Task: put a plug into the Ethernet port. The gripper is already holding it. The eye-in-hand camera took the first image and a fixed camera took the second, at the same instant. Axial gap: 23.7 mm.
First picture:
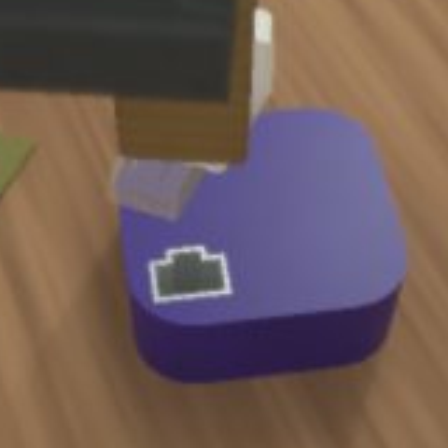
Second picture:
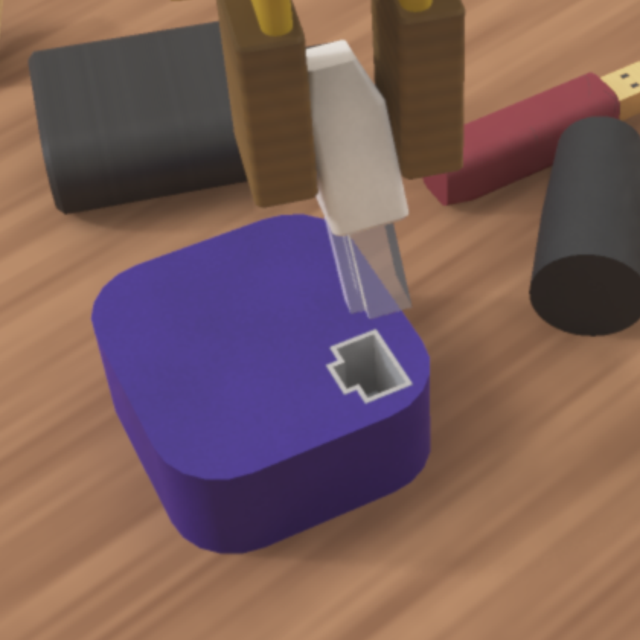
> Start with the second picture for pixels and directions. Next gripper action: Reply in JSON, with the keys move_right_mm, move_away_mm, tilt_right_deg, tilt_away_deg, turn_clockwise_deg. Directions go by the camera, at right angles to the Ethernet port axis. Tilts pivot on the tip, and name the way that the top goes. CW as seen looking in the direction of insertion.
{"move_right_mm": -2.5, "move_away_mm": 6.9, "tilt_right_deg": 9, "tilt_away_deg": -20, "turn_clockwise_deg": -12}
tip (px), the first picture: x=142, y=196
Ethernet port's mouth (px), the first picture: x=189, y=277
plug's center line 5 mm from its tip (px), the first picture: x=153, y=176
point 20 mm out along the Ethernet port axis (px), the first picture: x=188, y=208
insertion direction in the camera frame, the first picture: [0.00, 0.60, 0.80]
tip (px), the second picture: x=383, y=298
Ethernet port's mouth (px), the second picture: x=370, y=365
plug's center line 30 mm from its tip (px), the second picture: x=340, y=113
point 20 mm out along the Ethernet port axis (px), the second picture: x=366, y=282
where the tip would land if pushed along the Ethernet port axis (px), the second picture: x=387, y=396
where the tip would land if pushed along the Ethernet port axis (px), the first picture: x=148, y=280
